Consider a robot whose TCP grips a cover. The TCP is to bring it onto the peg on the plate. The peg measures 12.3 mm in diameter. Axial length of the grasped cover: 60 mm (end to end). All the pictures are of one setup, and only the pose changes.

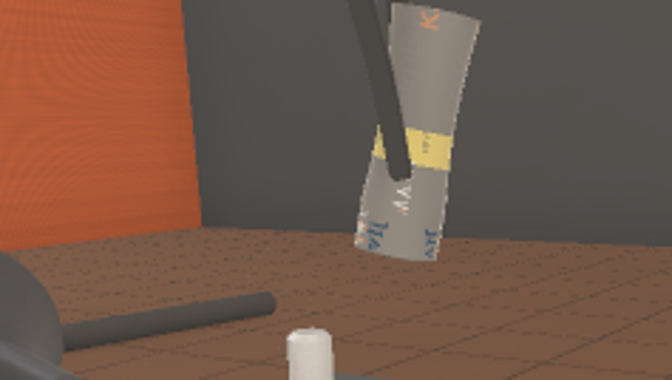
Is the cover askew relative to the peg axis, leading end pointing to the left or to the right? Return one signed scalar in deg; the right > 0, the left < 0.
-12
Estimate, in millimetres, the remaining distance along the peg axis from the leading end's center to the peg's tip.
21.7 mm

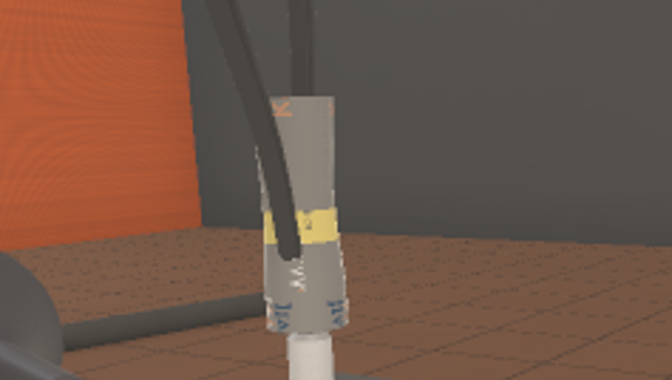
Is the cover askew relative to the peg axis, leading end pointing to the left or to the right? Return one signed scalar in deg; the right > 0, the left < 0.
1
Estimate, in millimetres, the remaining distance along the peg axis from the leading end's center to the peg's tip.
1.4 mm

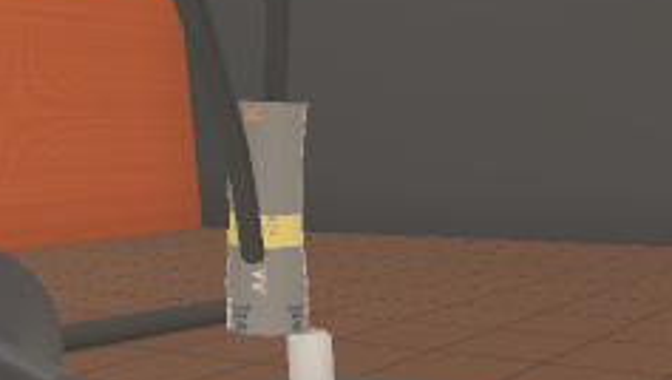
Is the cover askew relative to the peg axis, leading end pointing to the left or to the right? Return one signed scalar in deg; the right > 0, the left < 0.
-3
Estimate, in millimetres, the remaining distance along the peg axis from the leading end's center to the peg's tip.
0.8 mm

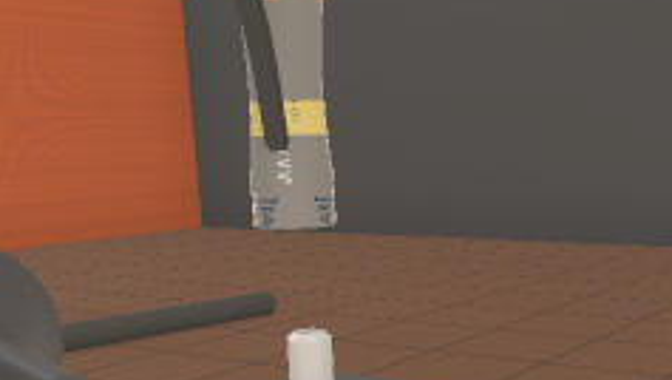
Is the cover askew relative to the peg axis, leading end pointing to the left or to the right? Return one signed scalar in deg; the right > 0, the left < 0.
0
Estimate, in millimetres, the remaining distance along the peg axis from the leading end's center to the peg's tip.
28.5 mm

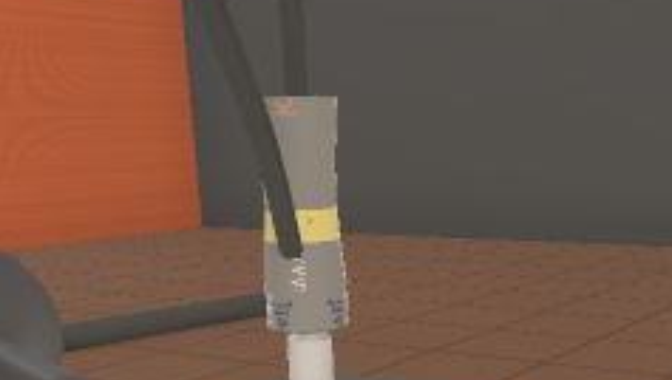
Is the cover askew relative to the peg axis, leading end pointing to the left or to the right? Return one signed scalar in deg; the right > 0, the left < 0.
0
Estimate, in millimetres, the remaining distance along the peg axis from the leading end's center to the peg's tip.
1.7 mm

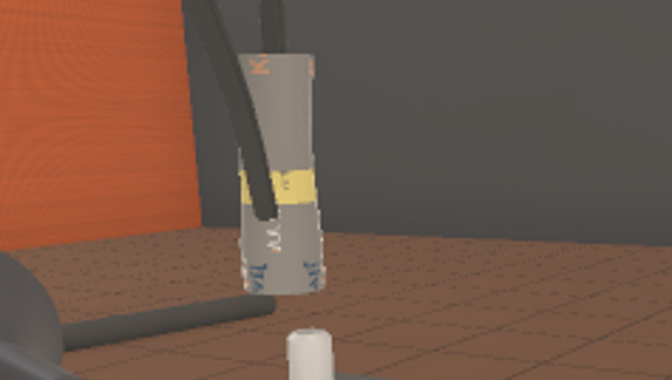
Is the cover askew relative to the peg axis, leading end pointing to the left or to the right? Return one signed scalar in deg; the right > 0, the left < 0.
0
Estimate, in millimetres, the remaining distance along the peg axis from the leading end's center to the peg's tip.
11.9 mm

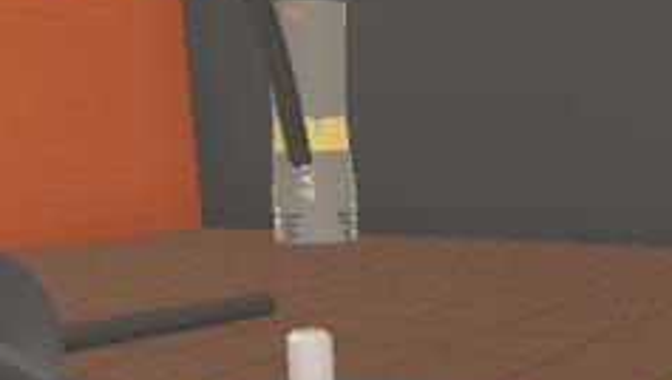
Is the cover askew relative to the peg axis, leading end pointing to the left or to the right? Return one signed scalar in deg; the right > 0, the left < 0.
0
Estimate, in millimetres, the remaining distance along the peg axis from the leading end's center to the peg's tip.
24.5 mm

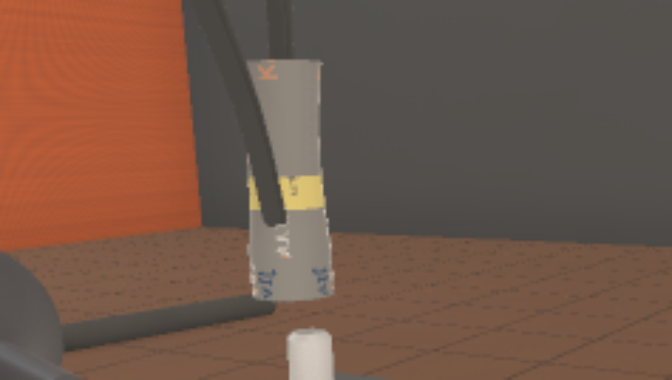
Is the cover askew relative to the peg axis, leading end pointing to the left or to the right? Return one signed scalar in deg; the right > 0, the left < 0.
0
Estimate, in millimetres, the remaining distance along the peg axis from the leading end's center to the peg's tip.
10.1 mm
